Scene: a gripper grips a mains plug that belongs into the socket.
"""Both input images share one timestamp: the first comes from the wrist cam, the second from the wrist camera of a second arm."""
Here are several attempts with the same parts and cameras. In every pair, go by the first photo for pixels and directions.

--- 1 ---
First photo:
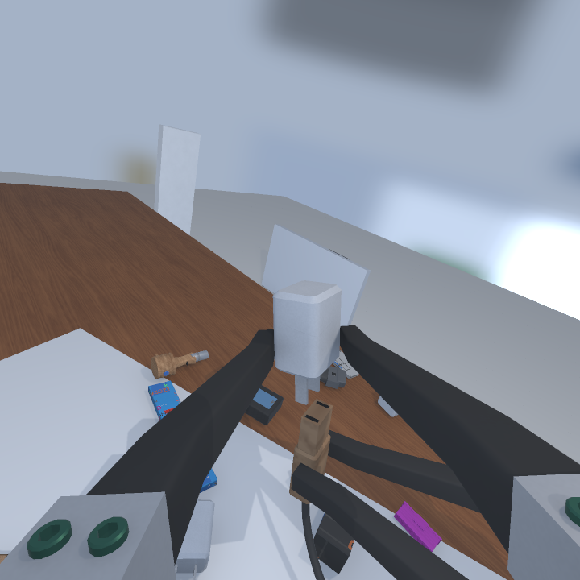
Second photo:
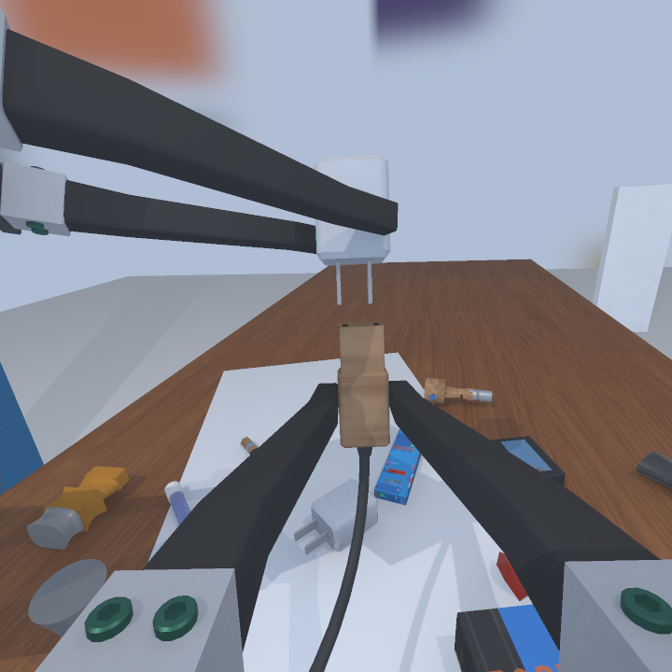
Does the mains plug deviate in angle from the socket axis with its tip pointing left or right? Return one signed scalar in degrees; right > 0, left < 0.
6
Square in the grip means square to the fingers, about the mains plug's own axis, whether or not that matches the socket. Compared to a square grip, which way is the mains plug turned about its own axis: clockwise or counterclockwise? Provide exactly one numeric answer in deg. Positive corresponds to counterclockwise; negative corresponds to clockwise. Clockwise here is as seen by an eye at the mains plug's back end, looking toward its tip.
-32
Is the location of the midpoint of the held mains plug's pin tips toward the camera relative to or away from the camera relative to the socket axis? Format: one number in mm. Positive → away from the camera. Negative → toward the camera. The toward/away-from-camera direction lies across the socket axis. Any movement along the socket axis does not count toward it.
0.2
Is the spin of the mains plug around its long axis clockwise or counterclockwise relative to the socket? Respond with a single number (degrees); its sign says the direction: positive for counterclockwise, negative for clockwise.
-2
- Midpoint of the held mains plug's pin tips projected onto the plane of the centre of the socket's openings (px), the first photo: [306, 409]
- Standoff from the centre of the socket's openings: 7.7 mm

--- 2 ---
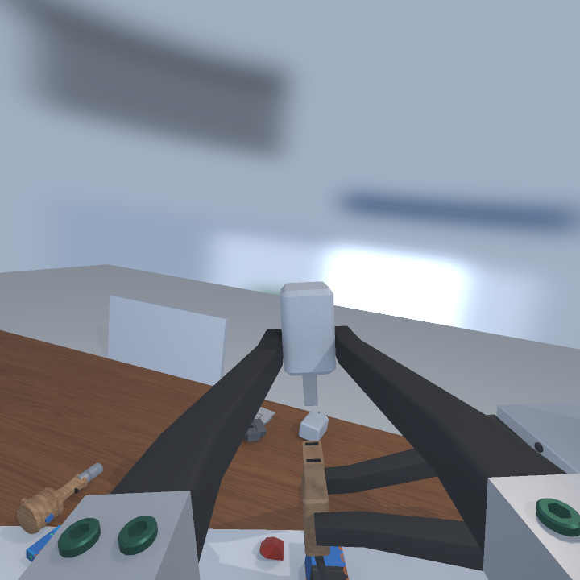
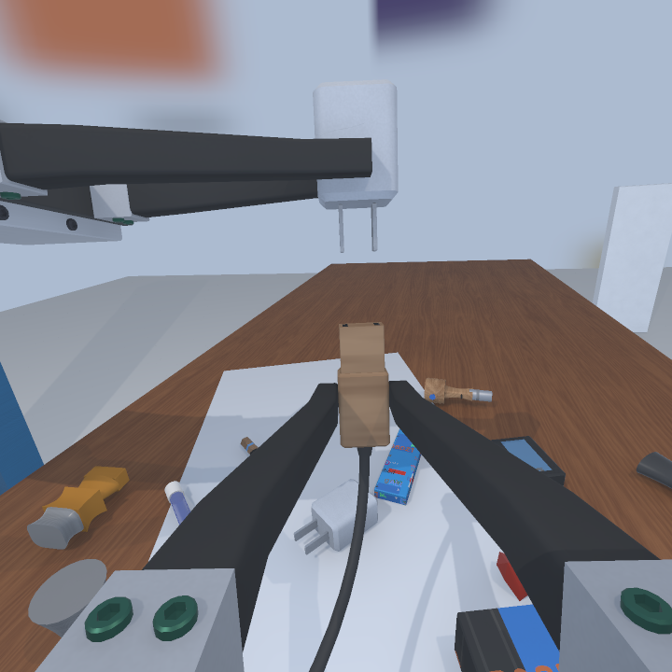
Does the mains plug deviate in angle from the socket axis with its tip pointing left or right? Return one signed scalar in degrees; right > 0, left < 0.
0
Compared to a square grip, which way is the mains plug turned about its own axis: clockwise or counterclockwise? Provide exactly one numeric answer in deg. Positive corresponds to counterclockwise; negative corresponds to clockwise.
0
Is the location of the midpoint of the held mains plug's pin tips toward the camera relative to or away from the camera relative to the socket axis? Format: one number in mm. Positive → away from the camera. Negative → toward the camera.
0.0
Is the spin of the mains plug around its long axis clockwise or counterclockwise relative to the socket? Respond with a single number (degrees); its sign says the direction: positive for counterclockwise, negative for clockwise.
0
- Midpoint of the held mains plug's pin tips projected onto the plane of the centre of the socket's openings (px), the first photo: [312, 451]
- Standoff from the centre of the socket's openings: 28.7 mm

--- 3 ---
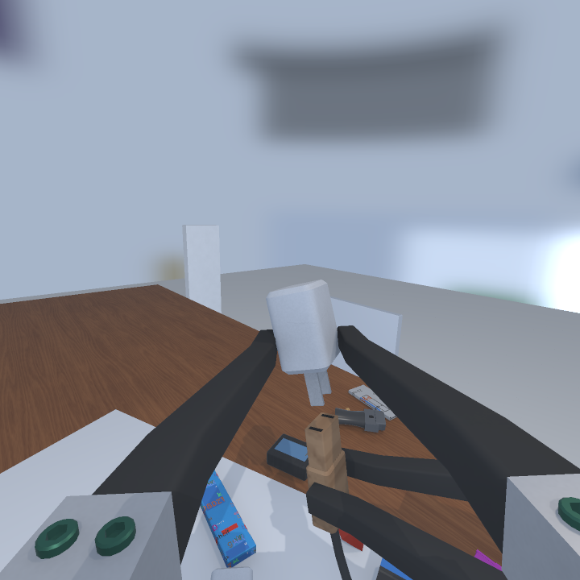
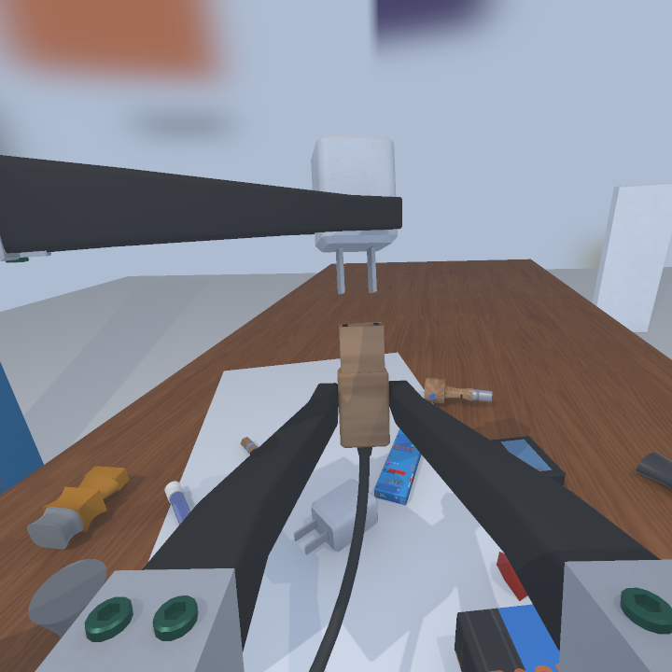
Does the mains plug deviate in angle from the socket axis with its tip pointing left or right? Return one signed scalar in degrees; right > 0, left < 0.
6
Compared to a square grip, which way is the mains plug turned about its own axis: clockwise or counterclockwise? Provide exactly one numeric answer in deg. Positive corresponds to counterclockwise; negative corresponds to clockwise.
-22
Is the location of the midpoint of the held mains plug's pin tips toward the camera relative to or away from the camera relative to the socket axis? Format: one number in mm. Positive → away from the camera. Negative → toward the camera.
-2.0
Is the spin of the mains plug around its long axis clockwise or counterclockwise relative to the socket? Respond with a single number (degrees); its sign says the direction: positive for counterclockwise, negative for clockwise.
11
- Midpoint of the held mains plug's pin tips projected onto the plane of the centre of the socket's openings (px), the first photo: [324, 424]
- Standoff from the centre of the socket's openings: 12.8 mm

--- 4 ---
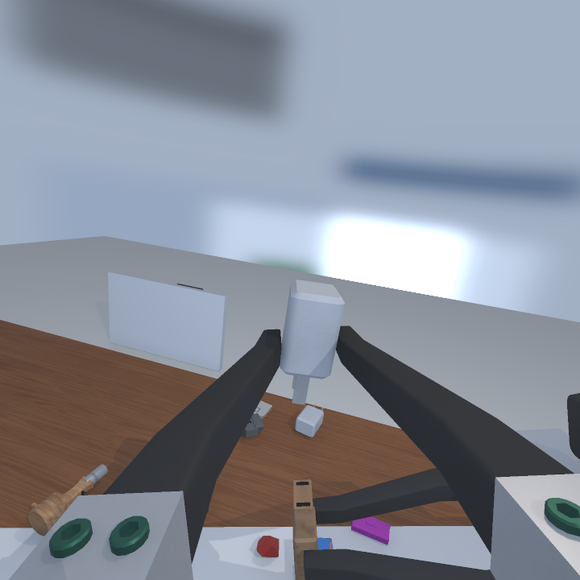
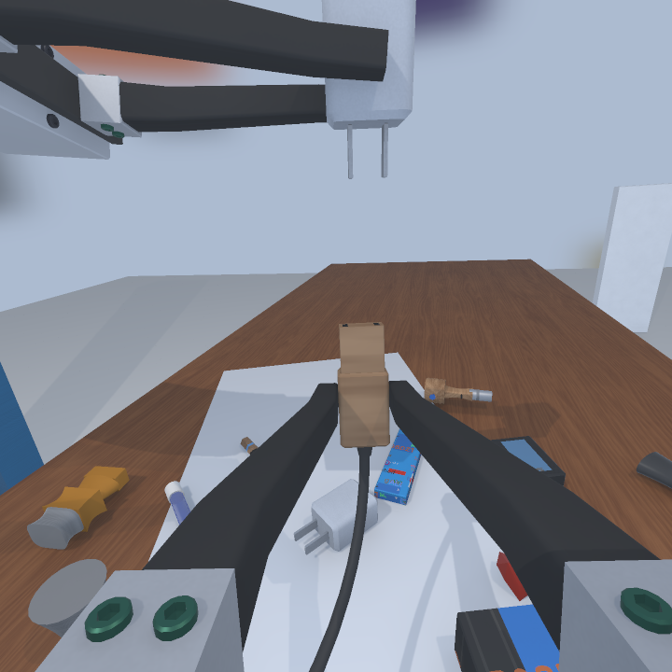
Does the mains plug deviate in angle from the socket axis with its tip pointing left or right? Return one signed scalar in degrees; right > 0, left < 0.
-11
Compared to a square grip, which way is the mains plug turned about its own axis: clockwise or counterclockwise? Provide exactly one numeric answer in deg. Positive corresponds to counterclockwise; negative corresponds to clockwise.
0
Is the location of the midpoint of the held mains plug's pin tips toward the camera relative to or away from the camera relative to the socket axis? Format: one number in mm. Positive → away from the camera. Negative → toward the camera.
4.3
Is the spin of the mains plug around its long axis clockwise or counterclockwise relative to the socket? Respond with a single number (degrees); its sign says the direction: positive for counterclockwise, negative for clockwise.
0
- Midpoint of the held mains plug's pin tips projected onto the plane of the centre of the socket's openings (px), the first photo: [302, 486]
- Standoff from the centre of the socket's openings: 55.6 mm
